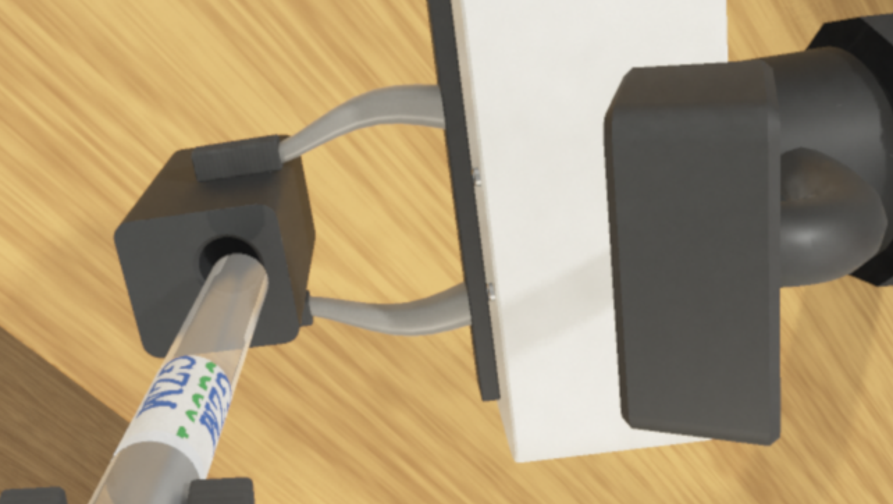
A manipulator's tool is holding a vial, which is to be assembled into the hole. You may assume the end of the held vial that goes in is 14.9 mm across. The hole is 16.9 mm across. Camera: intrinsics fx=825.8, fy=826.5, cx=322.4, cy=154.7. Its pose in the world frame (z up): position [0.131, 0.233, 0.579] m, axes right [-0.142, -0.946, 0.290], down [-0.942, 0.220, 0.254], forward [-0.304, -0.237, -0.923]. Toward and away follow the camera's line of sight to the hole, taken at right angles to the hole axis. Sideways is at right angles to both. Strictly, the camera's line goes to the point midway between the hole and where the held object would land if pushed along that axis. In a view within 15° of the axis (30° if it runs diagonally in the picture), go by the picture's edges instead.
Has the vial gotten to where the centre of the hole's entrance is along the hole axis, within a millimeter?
no
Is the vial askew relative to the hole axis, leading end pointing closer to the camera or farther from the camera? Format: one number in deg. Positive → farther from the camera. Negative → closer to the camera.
5
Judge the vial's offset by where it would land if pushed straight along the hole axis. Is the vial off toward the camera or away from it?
toward
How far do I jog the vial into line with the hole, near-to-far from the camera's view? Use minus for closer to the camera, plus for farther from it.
+3 mm
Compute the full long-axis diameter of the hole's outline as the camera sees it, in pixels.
63
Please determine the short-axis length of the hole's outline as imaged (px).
56
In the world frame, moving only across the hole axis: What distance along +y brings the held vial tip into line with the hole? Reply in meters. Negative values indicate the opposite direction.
0.005
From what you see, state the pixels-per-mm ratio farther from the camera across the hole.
3.3
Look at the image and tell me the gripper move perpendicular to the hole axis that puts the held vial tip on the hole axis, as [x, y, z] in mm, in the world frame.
[-0.9, 4.5, -1.7]
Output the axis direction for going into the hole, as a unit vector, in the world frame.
[0.00, -0.35, -0.93]
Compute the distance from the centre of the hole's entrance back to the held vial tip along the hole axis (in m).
0.010
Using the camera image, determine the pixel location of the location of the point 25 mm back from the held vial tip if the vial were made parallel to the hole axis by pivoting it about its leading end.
(222, 330)
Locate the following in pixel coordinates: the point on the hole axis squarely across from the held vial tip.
(221, 285)
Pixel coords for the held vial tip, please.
(239, 280)
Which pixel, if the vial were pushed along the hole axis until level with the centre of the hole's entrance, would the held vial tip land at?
(245, 262)
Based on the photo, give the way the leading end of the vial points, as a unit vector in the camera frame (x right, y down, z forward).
[0.06, -0.22, 0.97]
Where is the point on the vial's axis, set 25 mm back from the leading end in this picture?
(222, 321)
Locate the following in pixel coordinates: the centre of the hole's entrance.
(228, 267)
